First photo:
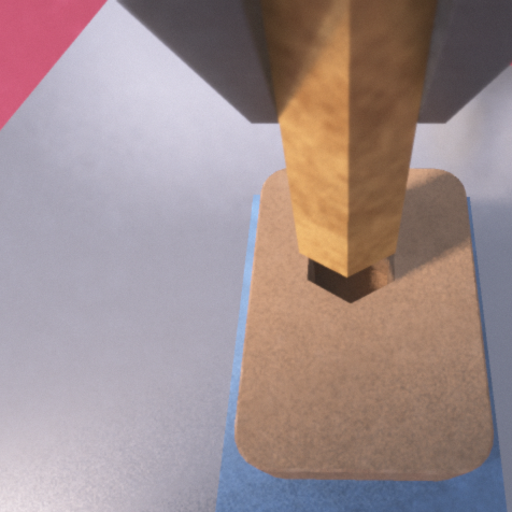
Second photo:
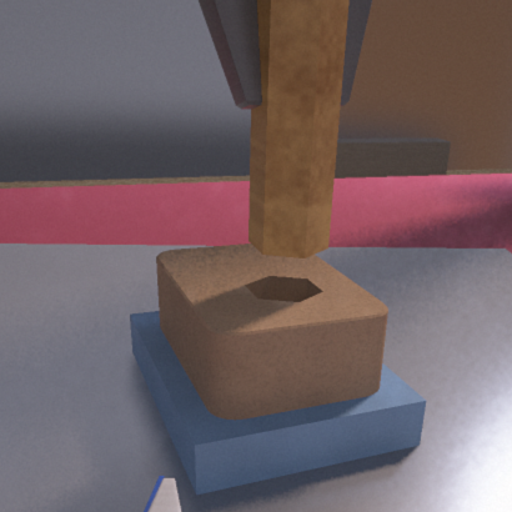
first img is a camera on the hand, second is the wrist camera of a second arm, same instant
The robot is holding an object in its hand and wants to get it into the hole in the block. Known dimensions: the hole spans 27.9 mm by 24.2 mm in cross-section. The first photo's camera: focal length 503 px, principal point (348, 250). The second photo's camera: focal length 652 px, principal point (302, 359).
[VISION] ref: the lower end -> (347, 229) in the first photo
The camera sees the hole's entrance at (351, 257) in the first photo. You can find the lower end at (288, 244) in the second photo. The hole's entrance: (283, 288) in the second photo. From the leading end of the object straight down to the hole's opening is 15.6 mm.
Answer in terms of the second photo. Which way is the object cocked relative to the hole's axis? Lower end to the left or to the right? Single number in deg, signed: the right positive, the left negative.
-0.9
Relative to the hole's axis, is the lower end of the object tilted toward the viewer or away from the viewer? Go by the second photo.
Away
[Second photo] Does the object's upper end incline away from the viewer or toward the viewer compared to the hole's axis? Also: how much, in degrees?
Toward, 3.0 degrees
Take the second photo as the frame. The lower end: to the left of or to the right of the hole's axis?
Right
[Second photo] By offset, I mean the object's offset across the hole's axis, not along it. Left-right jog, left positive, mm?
1 mm
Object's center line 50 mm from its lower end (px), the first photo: (348, 67)
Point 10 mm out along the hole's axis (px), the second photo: (284, 260)
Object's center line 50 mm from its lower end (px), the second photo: (296, 86)
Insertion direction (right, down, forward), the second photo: [-0.04, 0.90, 0.44]
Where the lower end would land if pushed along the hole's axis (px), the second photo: (286, 288)
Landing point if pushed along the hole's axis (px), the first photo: (347, 257)
